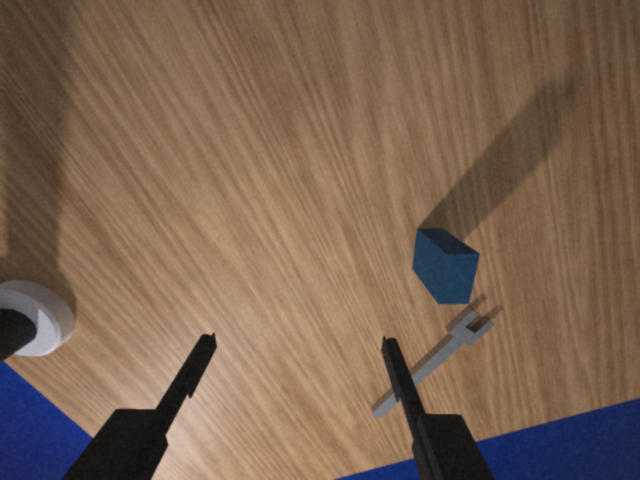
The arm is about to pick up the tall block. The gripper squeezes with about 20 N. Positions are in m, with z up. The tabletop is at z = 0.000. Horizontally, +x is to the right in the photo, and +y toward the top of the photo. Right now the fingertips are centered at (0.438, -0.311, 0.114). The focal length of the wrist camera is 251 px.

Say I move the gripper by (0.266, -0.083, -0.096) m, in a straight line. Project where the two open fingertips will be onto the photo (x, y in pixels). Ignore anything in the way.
(500, 336) and (594, 338)

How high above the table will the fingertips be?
0.018 m

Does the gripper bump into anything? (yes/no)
no

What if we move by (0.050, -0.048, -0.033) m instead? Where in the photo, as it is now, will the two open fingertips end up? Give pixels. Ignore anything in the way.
(300, 357) and (427, 359)

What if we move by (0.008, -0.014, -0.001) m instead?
(231, 355) and (391, 358)

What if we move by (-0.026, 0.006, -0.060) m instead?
(212, 282) and (335, 285)

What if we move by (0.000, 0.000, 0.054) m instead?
(167, 430) and (410, 434)

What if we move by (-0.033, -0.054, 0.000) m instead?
(180, 400) and (328, 403)

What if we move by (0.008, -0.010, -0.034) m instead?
(245, 318) and (381, 321)

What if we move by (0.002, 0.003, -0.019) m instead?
(229, 316) and (379, 319)

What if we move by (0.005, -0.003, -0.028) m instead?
(238, 315) and (379, 318)
